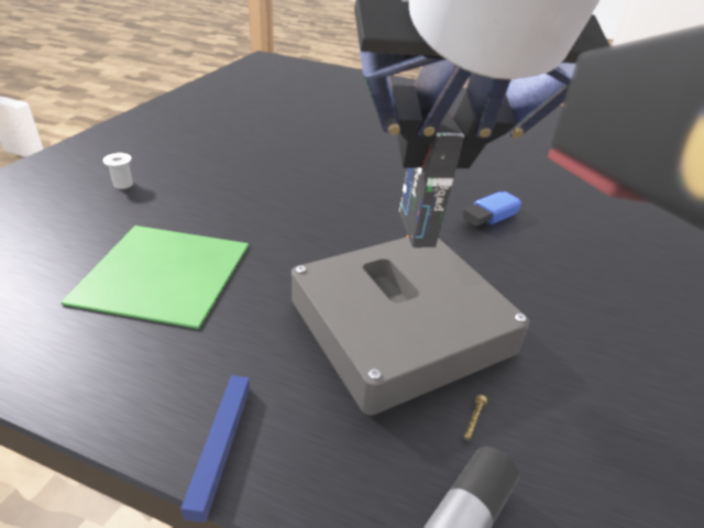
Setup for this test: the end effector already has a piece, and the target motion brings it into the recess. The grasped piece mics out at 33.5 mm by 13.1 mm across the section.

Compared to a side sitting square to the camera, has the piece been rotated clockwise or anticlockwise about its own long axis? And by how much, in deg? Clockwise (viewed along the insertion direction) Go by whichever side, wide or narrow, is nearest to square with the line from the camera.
Anticlockwise, 21°
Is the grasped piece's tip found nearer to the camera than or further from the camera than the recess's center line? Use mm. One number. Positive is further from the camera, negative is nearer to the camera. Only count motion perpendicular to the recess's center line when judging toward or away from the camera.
-10
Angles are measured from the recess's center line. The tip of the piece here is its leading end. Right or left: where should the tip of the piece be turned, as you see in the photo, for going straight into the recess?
right
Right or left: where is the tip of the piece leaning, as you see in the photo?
left
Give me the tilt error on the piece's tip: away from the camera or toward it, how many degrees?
Away from the camera, 2°
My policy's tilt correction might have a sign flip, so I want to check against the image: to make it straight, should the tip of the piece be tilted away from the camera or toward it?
The tip should be tilted toward the camera.
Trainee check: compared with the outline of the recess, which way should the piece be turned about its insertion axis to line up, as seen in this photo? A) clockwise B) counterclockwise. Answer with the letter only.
B
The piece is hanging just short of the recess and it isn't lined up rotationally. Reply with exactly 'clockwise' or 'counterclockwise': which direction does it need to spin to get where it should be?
counterclockwise
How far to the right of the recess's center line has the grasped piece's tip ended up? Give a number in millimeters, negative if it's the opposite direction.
11
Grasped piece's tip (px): (416, 228)
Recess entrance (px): (390, 279)
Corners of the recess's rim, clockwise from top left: (359, 265), (387, 257), (422, 295), (393, 304)
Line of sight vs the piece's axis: 56°
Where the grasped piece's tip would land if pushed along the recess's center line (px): (406, 292)
